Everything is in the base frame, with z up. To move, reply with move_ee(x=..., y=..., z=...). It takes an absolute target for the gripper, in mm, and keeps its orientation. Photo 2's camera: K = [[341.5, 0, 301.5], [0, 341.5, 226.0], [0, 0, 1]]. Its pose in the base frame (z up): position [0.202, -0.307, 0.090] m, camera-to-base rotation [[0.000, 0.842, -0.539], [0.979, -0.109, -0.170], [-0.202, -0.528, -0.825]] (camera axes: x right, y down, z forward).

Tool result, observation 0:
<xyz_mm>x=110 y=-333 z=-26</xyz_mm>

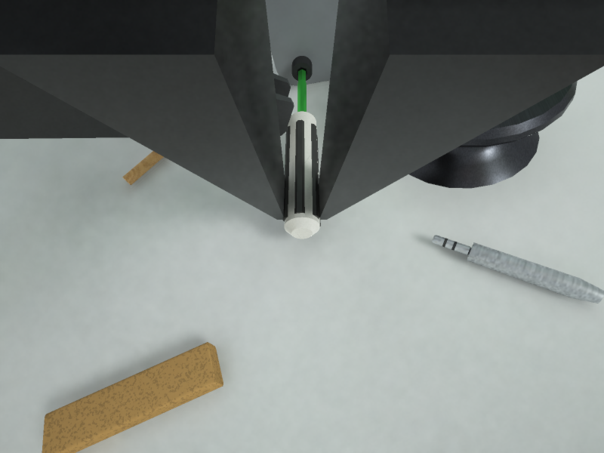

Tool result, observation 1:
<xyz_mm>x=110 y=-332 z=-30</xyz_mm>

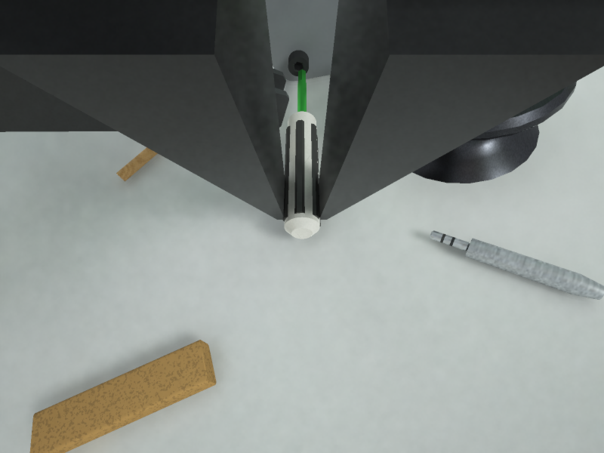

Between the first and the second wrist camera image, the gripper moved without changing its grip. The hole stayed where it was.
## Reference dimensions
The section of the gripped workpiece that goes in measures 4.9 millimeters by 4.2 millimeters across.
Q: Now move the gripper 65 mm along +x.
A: move_ee(x=175, y=-332, z=-30)

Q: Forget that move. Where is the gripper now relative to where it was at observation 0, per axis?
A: x=0 y=1 z=-4
